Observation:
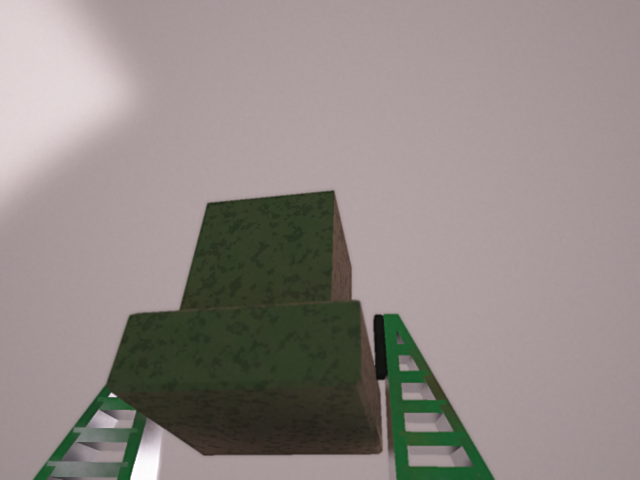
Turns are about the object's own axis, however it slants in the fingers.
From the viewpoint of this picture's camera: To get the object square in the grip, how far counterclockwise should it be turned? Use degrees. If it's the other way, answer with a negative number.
-9
